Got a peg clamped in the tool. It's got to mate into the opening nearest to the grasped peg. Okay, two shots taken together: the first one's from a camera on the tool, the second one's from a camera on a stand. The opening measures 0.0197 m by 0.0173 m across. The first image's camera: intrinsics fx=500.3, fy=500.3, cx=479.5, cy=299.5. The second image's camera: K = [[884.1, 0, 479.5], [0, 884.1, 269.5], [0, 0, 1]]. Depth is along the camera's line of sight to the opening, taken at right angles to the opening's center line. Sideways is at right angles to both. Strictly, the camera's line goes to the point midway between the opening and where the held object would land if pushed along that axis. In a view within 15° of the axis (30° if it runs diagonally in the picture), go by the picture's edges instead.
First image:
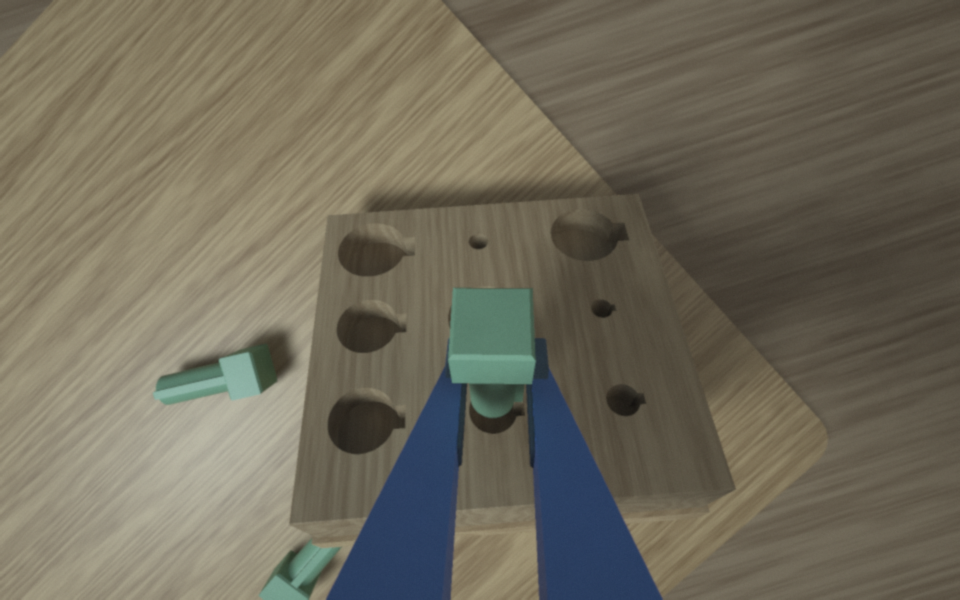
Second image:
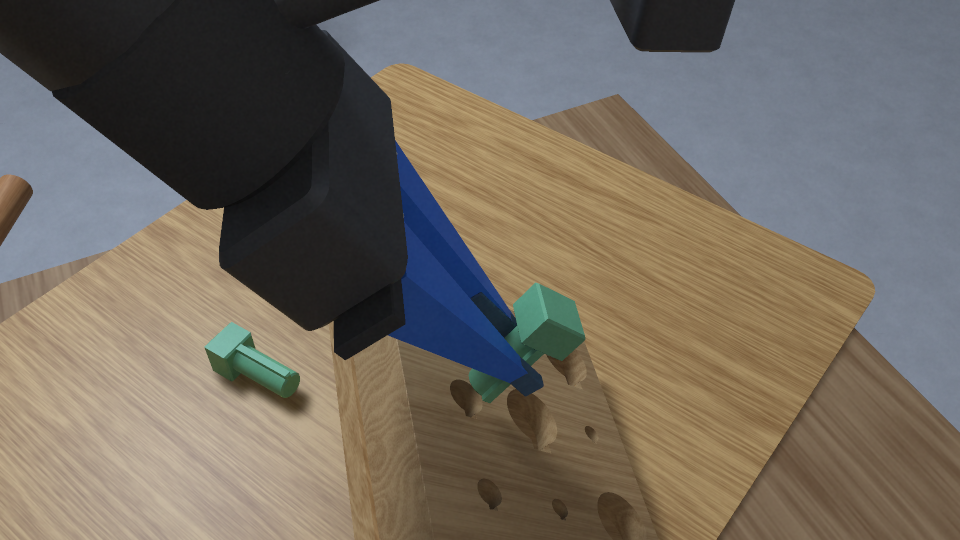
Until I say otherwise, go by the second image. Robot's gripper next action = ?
Turn the peg 5° anticlockwise, as seen from its back end. Move the peg 0.9 mm toward the top of the picture and 0.9 mm nearer to the camera. Then guide it straight in.
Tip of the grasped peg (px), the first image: [492, 396]
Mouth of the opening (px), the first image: [493, 409]
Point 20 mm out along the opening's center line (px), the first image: [492, 387]
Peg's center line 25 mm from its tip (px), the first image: [492, 365]
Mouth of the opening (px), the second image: [466, 396]
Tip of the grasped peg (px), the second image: [481, 384]
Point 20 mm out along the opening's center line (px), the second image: [495, 369]
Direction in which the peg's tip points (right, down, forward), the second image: [-0.61, 0.63, 0.48]
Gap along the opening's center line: 9.2 mm
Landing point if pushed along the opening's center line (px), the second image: [468, 397]
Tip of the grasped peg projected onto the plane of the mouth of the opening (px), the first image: [492, 406]
